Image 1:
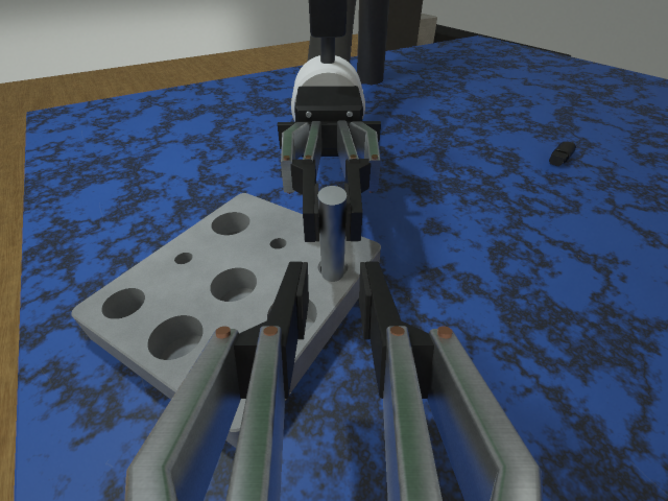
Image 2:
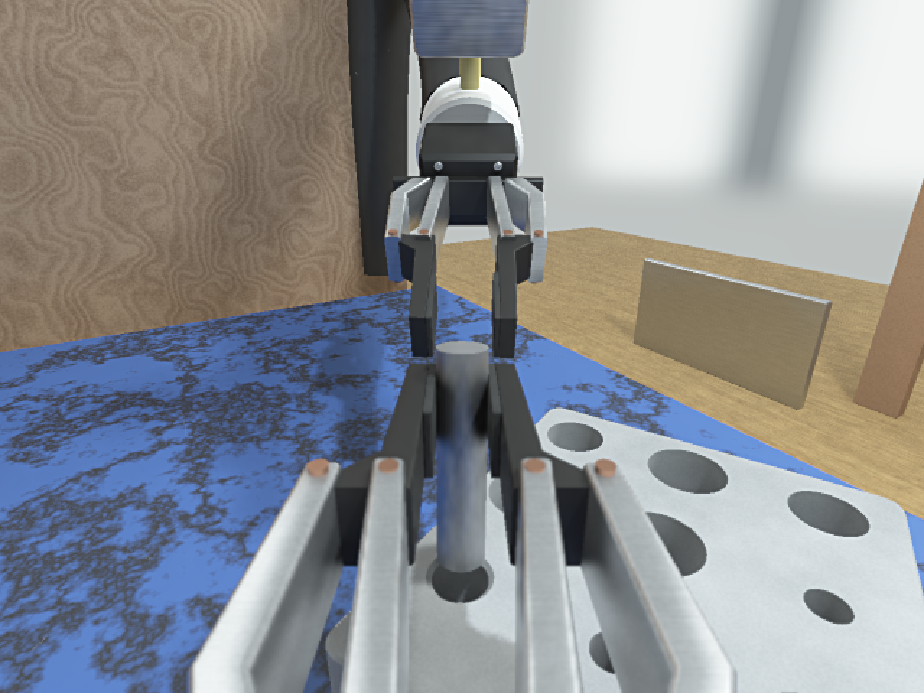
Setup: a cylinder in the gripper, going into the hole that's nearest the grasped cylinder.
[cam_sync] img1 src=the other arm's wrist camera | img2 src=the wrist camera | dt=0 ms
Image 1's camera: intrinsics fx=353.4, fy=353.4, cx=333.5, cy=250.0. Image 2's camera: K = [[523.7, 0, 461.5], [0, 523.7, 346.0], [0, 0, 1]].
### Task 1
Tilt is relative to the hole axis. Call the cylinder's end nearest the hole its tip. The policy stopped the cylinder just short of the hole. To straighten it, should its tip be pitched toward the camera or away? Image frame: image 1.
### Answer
Its tip should be pitched toward the camera.
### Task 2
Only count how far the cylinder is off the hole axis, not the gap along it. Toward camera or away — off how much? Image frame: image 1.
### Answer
7.2 mm toward the camera.
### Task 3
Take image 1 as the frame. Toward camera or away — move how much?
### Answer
7.2 mm away from the camera.
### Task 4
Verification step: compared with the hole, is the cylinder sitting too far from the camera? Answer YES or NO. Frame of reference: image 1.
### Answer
NO
